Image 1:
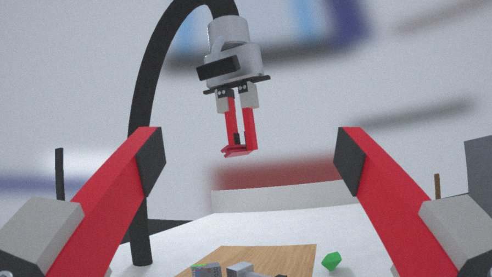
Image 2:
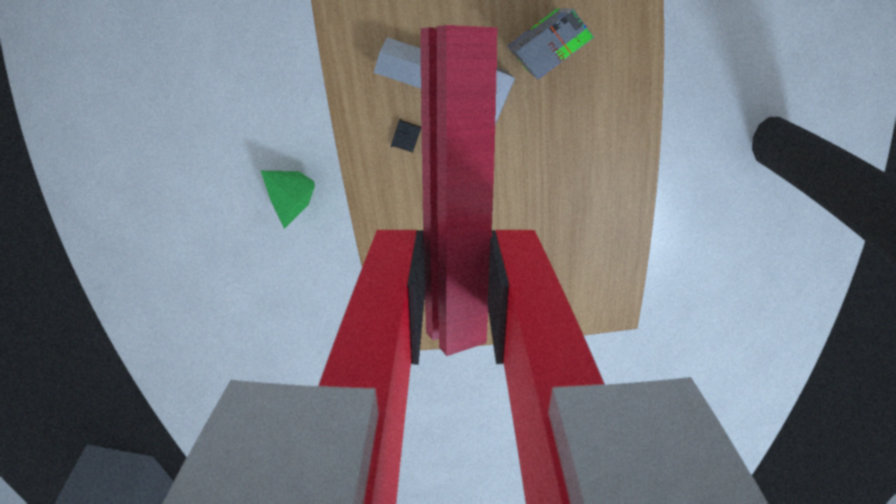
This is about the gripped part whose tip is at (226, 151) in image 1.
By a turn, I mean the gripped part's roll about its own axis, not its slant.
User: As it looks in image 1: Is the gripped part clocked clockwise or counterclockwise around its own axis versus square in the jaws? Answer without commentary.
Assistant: counterclockwise
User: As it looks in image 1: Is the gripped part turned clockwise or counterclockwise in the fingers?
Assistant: counterclockwise
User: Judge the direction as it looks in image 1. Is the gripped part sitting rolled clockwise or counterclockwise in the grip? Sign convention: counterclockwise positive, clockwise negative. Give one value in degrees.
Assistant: +28.3
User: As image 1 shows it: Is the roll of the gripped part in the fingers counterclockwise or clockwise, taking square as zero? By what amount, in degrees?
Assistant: counterclockwise, 28.3°
